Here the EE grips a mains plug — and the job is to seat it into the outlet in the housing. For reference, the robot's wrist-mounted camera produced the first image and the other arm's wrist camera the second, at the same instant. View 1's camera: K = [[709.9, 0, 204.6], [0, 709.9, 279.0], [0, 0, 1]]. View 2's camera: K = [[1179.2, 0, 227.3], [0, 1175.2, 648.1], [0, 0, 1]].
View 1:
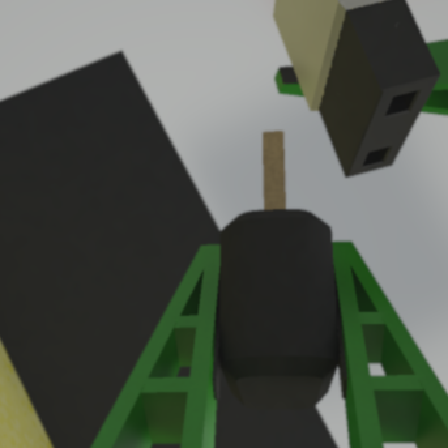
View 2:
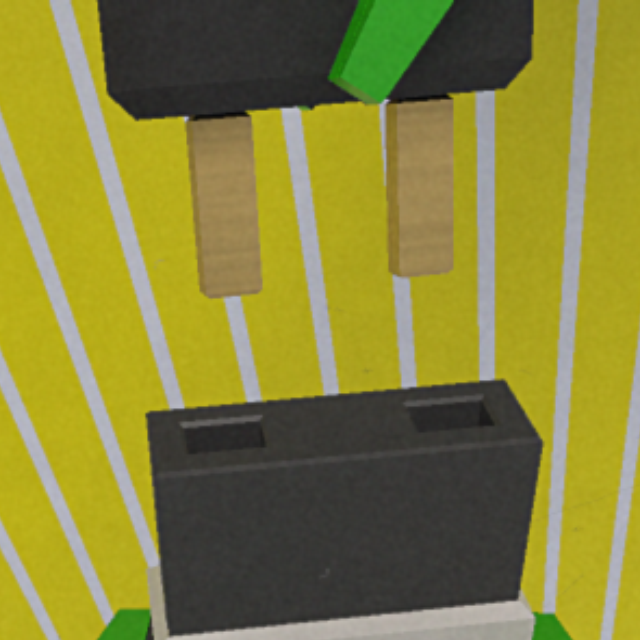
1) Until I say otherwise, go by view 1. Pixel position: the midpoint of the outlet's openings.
[388, 133]

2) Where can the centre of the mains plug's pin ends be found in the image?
[273, 164]

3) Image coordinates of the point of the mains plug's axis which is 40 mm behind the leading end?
[278, 357]

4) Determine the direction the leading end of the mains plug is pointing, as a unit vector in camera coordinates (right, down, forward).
[0.01, -0.95, 0.31]

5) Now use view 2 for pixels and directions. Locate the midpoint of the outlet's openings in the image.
[338, 423]

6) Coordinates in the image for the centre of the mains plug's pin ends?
[327, 284]

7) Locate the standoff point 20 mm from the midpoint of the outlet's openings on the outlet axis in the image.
[344, 216]

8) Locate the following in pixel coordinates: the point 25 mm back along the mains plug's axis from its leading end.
[316, 34]

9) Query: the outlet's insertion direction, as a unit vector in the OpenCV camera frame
[0.04, 0.75, 0.66]

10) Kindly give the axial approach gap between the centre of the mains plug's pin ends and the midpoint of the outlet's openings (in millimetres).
2.0 mm

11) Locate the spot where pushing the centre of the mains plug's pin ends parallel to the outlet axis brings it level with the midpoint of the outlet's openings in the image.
[326, 301]

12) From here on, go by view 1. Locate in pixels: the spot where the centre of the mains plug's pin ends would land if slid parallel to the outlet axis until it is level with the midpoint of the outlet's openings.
[270, 156]

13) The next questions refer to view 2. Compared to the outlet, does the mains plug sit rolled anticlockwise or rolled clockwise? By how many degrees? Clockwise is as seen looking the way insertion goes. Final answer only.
anticlockwise, 6 degrees

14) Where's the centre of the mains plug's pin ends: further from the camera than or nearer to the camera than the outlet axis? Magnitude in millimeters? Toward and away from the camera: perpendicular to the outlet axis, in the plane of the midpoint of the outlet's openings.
further, 27.0 mm

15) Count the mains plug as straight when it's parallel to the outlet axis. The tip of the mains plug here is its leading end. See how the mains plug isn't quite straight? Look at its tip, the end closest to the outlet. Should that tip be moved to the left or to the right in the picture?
Left

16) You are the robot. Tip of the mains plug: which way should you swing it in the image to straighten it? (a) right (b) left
b

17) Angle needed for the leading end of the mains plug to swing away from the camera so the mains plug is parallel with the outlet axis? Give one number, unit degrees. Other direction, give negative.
+17

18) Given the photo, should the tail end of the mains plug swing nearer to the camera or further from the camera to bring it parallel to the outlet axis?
nearer

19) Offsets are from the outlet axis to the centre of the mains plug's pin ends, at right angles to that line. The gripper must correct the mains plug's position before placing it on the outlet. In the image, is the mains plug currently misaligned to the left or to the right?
To the left

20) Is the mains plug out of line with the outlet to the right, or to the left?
left

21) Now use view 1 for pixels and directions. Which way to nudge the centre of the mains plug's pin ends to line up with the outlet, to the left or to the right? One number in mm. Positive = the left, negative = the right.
-24.1
